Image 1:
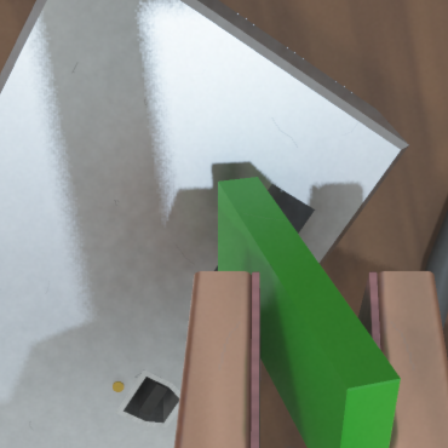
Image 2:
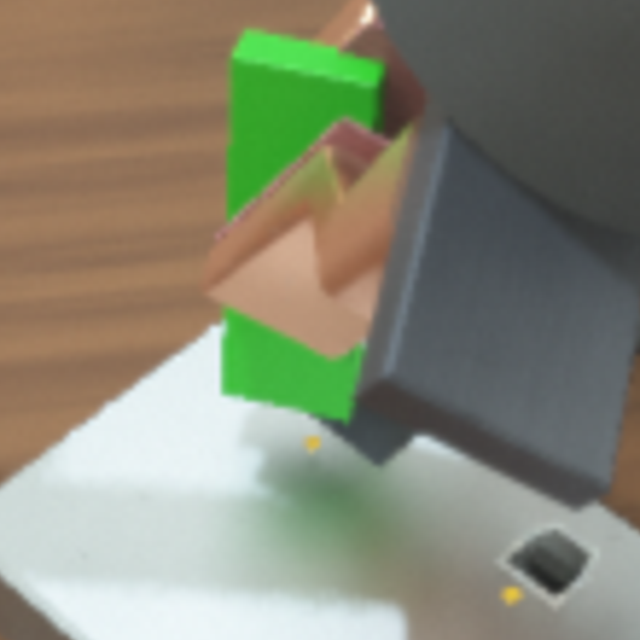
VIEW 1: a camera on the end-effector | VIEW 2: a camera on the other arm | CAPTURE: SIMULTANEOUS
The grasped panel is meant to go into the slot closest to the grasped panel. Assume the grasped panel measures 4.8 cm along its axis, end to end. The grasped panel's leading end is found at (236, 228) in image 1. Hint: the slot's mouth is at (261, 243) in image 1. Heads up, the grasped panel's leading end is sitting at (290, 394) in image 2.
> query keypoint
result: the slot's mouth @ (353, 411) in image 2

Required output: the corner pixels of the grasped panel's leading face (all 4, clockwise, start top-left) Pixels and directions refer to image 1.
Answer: (217, 180), (257, 176), (254, 271), (217, 277)
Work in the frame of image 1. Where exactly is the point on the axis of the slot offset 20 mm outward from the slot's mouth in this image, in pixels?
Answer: (278, 299)
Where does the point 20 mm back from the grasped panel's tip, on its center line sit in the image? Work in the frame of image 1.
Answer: (280, 301)
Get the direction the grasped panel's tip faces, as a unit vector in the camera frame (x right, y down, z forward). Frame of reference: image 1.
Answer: [-0.31, -0.60, 0.73]
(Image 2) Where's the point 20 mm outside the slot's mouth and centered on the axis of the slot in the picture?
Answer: (334, 304)
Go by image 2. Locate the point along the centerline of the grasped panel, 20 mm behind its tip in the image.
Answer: (298, 263)
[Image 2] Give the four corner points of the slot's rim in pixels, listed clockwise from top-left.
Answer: (280, 393), (327, 356), (426, 430), (379, 468)
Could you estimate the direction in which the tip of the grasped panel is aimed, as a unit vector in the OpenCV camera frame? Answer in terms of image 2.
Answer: [-0.13, 0.74, 0.66]
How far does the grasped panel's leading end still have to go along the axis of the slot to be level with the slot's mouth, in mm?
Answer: 7.8 mm
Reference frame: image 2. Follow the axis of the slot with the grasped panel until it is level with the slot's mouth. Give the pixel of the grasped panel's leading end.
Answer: (298, 434)
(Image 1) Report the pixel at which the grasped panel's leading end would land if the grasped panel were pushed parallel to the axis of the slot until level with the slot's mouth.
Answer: (232, 209)
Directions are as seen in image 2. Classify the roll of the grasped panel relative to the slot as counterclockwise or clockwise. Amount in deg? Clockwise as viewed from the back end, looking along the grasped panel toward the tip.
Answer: Counterclockwise, 33°
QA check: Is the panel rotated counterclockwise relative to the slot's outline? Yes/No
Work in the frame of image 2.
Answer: Yes
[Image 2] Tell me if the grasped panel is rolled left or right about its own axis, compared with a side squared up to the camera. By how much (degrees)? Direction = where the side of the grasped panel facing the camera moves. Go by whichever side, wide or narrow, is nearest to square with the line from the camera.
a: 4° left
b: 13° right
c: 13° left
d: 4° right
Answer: c
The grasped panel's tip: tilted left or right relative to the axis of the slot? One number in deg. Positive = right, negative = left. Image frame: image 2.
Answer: -11
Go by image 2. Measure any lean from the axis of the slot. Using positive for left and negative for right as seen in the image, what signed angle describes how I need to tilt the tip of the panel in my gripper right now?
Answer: -11°
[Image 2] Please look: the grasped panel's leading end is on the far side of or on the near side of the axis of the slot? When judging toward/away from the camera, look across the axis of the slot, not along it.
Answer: Near side
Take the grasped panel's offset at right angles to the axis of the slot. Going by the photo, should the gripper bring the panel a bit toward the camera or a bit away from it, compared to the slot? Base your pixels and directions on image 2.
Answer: A bit away from the camera, 2.1 mm.
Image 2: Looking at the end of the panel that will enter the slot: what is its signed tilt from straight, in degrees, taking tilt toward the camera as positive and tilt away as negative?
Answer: 8°
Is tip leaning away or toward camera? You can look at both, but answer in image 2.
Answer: toward
